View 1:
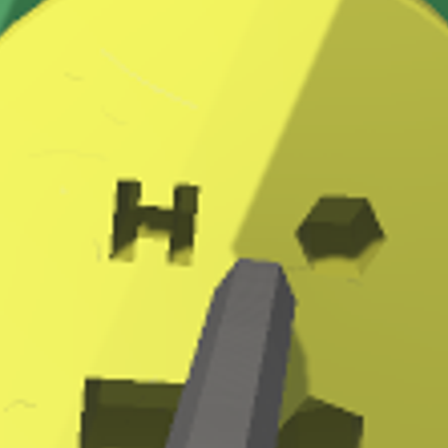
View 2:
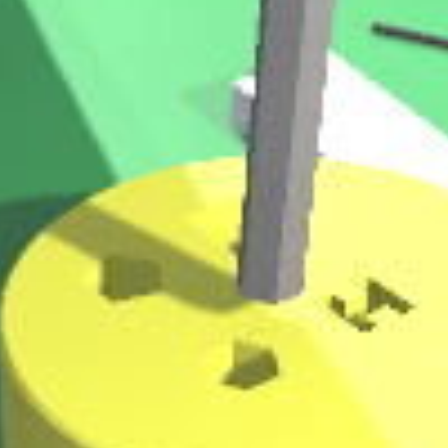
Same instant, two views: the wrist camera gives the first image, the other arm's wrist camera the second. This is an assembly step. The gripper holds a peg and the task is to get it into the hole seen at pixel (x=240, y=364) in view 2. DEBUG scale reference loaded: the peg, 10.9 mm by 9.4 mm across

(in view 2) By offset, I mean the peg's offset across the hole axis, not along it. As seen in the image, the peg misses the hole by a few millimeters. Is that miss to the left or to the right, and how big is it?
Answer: To the right, 4 mm
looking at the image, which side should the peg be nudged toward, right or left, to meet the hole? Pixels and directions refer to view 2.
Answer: left
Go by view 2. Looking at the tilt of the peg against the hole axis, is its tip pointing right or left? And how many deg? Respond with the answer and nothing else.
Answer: 1.7 deg left
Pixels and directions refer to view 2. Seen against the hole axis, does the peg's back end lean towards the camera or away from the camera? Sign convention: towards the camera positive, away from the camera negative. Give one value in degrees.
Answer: -4.2
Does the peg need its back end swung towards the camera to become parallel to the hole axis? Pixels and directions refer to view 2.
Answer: yes
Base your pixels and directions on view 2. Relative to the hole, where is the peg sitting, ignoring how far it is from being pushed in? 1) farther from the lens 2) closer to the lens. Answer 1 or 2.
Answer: 1
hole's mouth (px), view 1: (340, 236)
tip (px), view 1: (255, 295)
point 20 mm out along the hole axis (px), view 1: (349, 288)
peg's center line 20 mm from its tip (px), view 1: (240, 362)
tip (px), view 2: (269, 286)
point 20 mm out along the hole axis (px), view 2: (246, 254)
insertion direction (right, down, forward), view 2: [0.05, 0.73, 0.68]
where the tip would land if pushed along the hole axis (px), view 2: (267, 317)
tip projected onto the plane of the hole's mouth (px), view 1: (255, 279)
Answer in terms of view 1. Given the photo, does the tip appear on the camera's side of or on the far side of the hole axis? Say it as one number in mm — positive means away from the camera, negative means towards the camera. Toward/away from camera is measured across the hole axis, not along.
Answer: 5
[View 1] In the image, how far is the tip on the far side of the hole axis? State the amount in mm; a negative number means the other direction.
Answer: 5
